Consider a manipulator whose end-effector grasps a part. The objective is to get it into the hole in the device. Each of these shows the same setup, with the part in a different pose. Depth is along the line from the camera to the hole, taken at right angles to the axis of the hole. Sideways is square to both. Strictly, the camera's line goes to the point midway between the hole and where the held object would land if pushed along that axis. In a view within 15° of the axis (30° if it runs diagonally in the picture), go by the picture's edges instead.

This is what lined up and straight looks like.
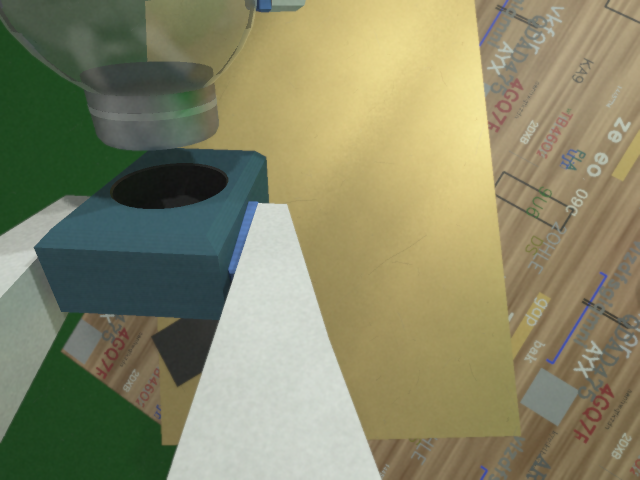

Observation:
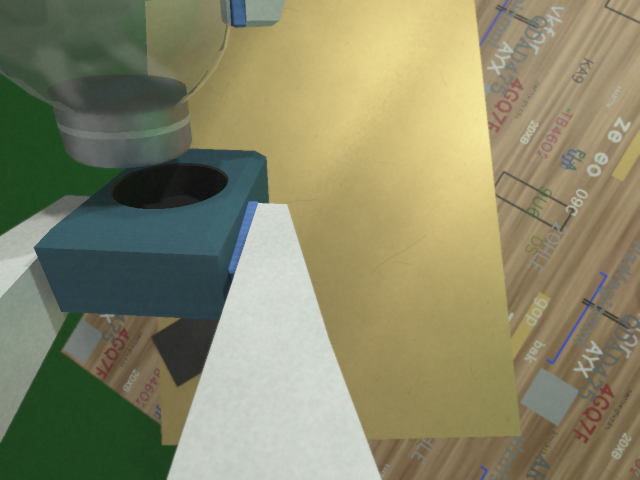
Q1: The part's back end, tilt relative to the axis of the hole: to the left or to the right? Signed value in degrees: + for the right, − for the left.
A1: 2
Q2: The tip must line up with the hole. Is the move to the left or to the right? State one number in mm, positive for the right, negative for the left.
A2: 5.5
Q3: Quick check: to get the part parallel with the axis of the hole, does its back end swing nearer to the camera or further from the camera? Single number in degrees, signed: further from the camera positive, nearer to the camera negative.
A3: 1

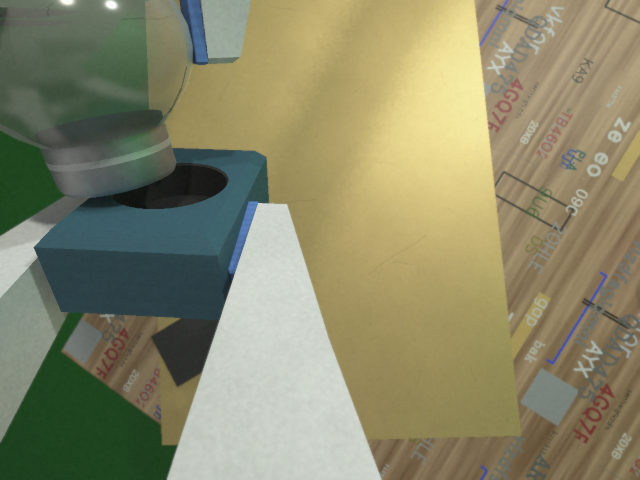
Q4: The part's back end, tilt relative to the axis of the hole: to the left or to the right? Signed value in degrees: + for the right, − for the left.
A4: -5
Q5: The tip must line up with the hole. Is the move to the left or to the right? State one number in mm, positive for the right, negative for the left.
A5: 8.7
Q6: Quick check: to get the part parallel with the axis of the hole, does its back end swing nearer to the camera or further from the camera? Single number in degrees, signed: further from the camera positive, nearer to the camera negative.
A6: -7

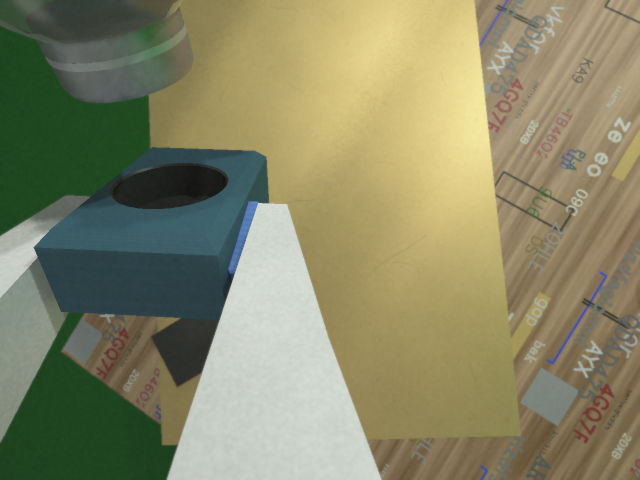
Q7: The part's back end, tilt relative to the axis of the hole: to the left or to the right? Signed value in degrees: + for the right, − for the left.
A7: -11
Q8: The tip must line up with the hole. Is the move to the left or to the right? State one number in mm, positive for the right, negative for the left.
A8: 2.8
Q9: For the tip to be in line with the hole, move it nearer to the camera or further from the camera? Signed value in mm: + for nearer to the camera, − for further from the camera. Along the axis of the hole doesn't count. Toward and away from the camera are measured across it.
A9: -0.9
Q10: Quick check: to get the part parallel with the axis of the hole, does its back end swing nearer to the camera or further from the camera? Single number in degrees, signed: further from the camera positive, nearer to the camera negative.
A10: 11

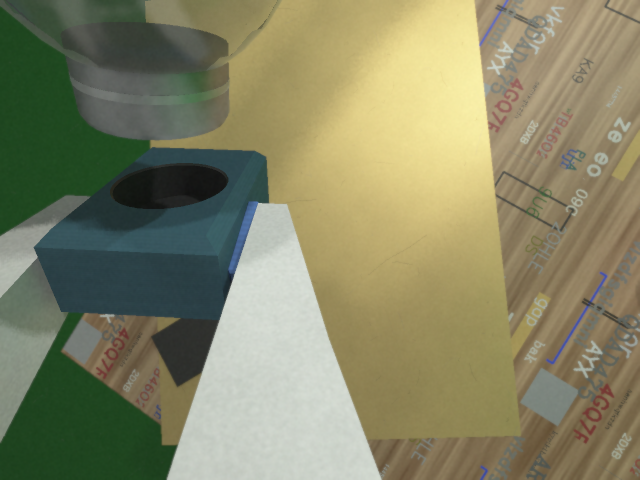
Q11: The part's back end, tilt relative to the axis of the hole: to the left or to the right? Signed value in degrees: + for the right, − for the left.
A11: 4
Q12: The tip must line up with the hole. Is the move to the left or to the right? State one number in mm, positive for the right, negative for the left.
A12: -0.2
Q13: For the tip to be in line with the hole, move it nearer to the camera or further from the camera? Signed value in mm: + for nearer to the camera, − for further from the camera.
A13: -12.4
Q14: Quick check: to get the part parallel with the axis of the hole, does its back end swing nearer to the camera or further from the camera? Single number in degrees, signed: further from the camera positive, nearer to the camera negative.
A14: 6

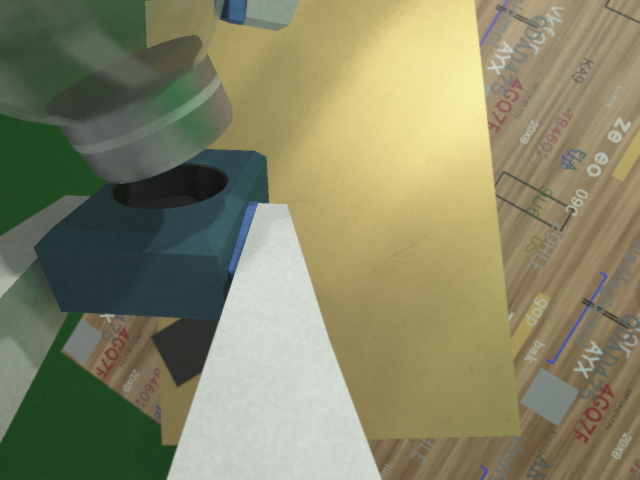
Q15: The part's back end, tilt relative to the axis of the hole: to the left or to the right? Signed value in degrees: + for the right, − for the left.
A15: -21
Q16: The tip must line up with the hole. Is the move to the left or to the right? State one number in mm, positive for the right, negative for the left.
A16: -0.8
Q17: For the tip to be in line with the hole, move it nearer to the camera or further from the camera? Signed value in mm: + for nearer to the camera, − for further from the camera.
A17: -18.8
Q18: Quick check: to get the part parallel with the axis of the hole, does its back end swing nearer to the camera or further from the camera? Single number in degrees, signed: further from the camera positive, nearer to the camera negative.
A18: 1
